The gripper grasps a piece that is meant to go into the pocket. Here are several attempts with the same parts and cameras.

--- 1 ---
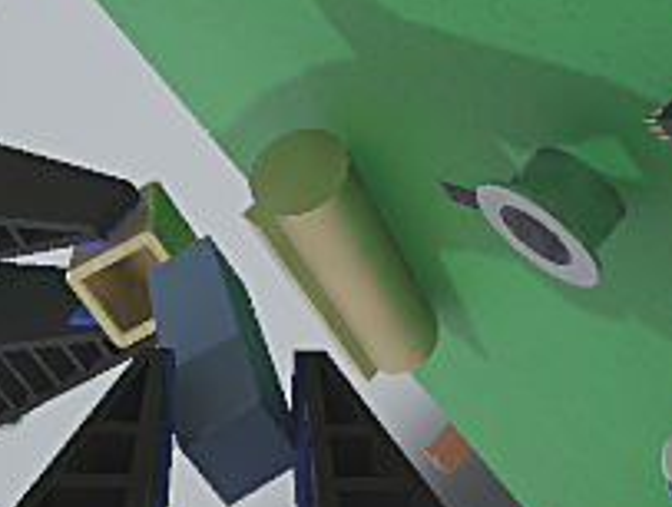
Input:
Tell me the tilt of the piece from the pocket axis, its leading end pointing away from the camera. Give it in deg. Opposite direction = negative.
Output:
+4.1
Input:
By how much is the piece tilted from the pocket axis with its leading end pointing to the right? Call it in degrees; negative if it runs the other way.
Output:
-7.6
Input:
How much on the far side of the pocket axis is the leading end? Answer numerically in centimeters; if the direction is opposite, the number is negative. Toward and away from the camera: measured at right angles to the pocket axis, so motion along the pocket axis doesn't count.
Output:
-0.94
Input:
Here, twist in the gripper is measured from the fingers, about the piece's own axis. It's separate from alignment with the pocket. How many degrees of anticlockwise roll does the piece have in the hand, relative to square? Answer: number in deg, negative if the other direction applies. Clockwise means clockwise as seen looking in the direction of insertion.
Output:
+32.0
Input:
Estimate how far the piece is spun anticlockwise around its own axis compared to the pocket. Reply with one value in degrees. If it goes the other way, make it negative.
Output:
+0.9
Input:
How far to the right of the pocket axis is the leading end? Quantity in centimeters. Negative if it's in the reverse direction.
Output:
+1.21
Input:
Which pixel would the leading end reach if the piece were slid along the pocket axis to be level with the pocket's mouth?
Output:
(196, 256)

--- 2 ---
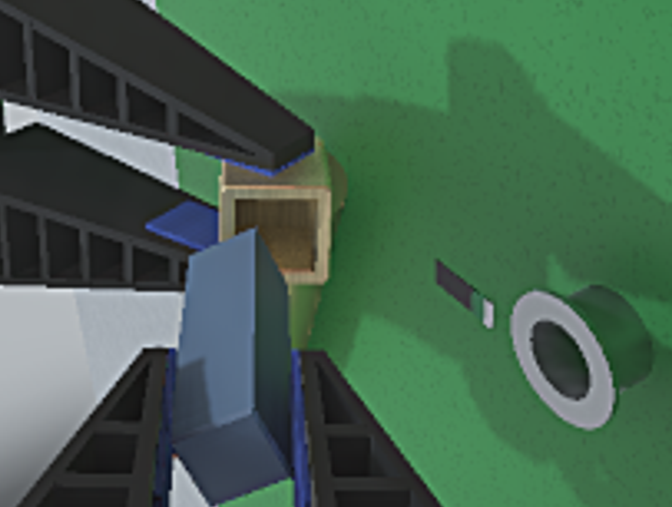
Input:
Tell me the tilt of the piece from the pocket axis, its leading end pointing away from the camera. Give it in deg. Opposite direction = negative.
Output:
+0.6
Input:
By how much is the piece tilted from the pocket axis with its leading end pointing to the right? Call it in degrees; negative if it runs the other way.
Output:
+1.1
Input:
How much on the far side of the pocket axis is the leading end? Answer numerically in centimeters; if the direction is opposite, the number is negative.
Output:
+0.68
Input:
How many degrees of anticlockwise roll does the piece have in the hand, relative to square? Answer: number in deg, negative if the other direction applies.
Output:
+27.6
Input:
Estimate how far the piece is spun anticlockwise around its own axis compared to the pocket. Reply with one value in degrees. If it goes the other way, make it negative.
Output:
+27.6
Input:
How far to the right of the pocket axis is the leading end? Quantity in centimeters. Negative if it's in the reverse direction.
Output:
-0.72
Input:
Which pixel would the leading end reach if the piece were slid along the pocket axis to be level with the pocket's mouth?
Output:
(239, 267)

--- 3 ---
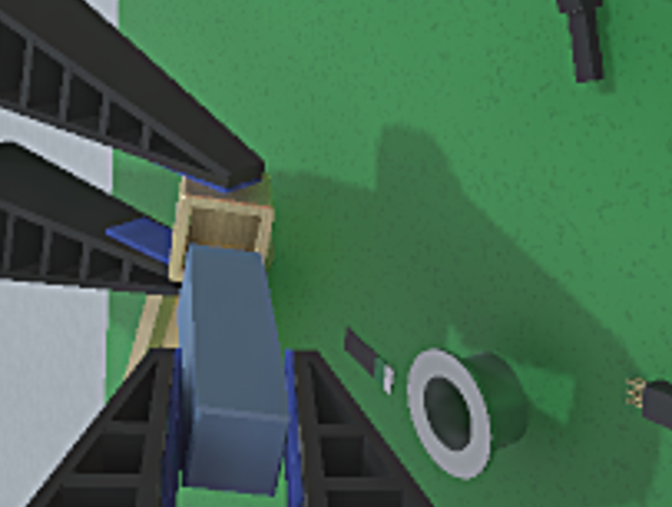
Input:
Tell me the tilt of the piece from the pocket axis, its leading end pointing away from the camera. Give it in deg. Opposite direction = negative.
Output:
-2.1
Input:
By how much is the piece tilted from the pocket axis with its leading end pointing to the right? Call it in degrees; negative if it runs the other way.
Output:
-2.8
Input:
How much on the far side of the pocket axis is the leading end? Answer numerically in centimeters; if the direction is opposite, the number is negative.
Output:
-0.56
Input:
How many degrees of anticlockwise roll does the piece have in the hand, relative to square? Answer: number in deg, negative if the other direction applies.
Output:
-9.5
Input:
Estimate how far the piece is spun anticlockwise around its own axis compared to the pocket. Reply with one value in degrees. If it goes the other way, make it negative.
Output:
-0.6
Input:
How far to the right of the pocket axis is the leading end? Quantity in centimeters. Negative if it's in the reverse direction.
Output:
-0.04
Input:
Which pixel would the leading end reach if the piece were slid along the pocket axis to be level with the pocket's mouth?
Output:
(219, 222)

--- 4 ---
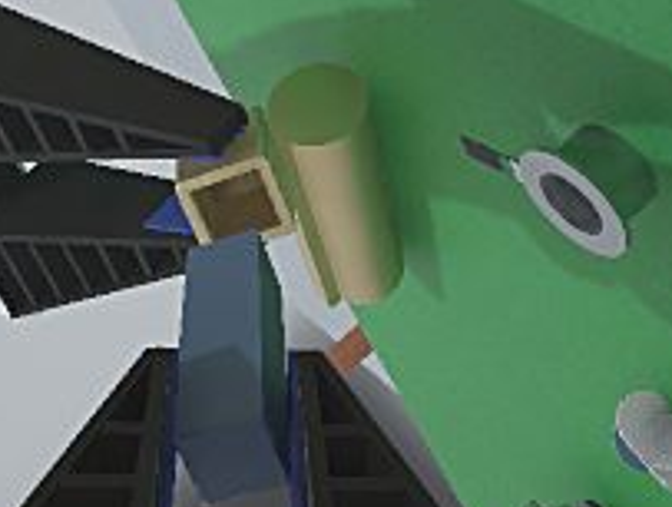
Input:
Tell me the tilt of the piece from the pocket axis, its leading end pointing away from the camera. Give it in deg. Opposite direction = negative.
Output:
+5.3
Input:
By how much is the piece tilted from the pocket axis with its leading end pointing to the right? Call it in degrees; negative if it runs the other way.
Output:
+2.2
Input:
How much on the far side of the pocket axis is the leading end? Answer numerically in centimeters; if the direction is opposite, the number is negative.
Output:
-0.33
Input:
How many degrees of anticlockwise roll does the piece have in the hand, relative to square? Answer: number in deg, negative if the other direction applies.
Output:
+20.3
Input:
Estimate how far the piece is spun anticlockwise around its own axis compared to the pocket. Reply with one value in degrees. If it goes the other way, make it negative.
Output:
-0.7
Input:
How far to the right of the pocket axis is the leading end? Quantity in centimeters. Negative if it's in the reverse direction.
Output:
-0.11
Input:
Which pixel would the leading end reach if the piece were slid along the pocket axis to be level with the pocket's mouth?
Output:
(230, 196)
